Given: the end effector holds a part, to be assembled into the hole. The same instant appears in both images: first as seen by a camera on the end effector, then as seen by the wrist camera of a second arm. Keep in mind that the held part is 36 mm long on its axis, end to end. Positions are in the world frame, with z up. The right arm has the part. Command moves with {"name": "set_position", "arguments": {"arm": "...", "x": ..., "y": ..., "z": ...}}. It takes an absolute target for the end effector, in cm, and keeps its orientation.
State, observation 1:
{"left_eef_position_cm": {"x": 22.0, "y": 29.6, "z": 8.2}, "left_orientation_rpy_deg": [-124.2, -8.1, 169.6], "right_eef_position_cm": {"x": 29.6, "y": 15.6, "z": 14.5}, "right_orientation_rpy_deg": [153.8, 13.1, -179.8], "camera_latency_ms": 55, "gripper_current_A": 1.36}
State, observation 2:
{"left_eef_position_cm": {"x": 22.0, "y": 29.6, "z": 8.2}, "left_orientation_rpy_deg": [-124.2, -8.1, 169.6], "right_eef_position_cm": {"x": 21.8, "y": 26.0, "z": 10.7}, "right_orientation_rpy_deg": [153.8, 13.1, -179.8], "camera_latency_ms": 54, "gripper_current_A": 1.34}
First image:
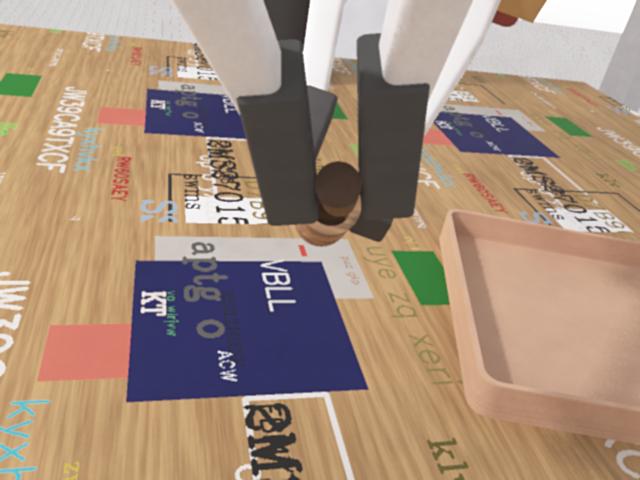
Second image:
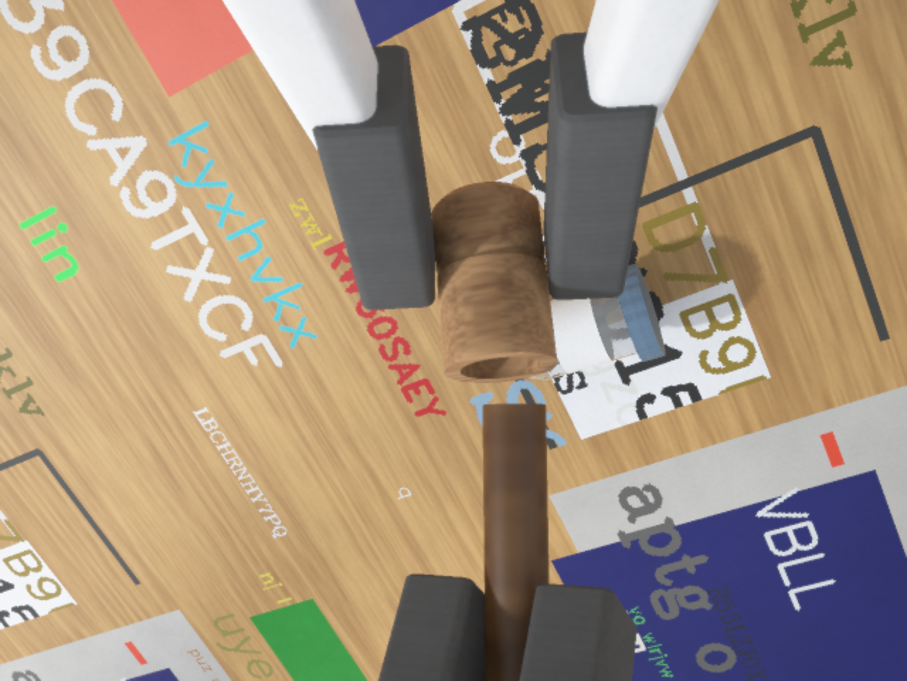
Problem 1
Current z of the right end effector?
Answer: 10.7
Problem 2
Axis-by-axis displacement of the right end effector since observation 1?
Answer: {"x": -7.8, "y": 10.4, "z": -3.8}
